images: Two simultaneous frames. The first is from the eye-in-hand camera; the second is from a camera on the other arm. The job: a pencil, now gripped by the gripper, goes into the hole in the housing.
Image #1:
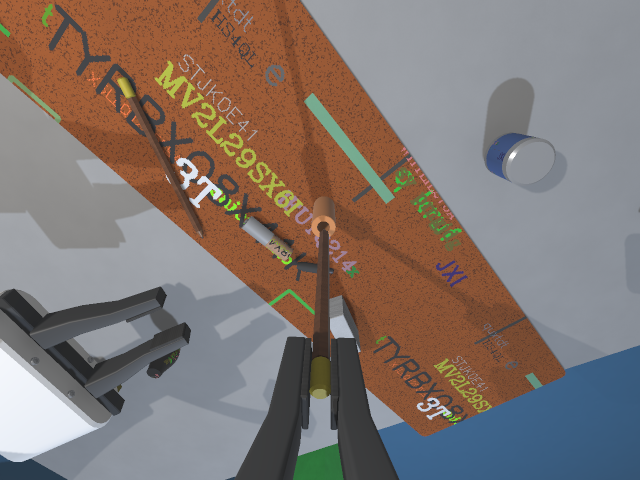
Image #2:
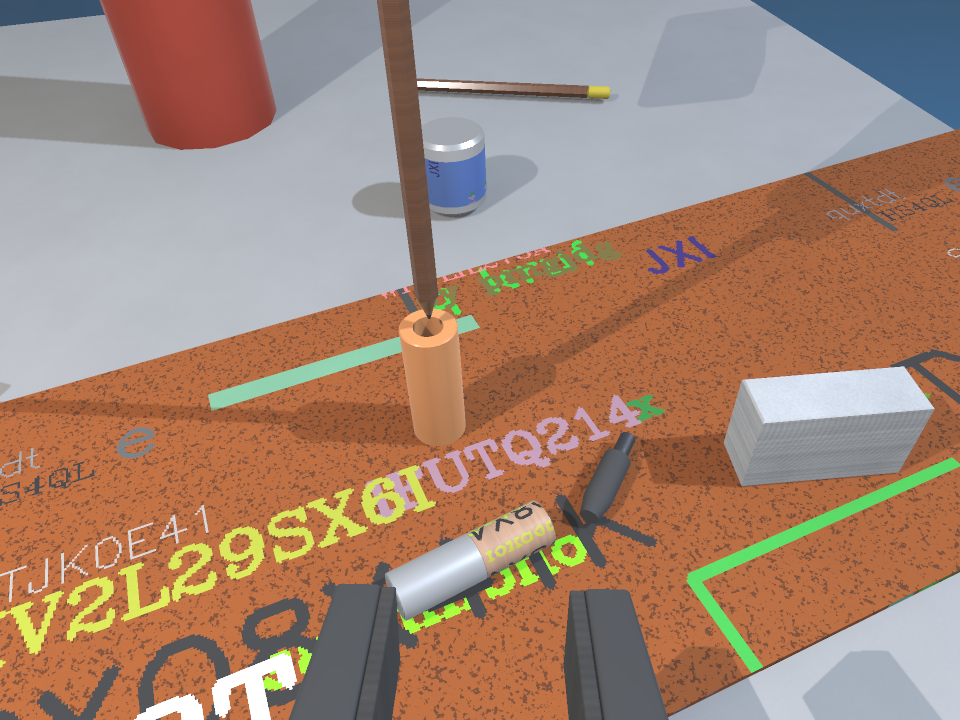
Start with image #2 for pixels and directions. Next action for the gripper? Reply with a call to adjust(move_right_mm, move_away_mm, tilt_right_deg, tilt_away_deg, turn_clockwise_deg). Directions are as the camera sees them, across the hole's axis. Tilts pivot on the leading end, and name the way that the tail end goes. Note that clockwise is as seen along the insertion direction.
adjust(-0.7, -0.5, 0, 0, 0)
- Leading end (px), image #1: (324, 229)
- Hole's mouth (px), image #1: (323, 227)
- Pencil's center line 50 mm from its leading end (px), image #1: (323, 263)
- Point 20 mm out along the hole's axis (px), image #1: (323, 238)
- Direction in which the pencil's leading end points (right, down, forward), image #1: [0.02, -0.45, 0.89]
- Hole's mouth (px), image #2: (428, 326)
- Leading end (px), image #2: (429, 318)
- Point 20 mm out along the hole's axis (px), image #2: (422, 275)
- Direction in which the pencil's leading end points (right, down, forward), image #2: [0.04, 0.73, 0.69]
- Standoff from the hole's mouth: 0.3 cm
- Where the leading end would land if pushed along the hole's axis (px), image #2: (430, 325)
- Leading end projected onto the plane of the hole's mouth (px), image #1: (324, 227)
